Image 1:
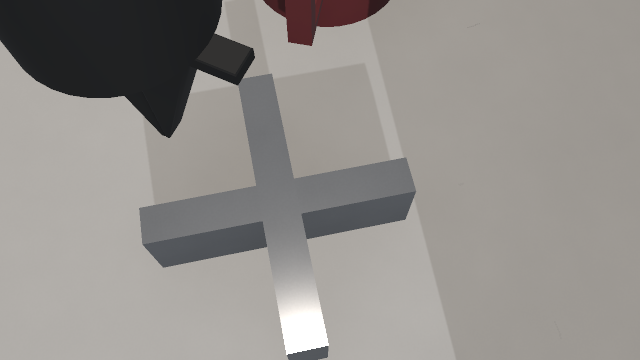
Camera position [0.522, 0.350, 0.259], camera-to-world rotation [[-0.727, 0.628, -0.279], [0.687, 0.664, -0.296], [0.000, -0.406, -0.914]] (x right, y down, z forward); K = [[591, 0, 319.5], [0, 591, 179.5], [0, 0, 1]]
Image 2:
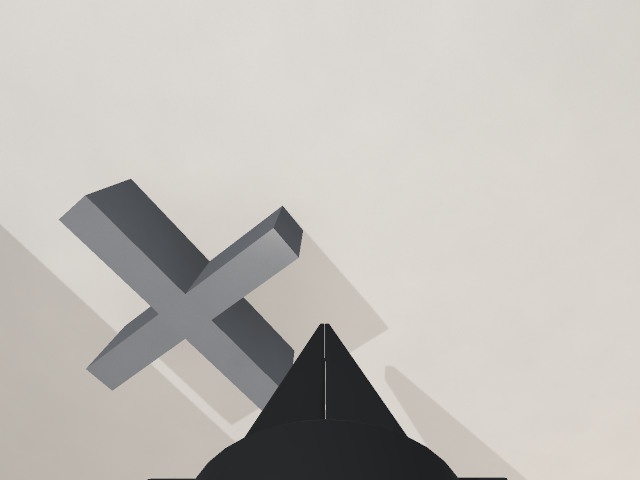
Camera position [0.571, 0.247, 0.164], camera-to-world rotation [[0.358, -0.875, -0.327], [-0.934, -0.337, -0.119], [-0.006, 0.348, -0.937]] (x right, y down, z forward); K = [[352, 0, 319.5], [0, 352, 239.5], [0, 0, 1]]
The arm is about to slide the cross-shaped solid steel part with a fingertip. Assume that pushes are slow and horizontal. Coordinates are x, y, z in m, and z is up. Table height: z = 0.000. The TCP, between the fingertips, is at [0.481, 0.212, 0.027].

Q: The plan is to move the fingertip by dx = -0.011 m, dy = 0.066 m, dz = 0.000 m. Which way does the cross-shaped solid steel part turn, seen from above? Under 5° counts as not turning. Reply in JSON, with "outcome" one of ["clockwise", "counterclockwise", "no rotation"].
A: {"outcome": "no rotation"}
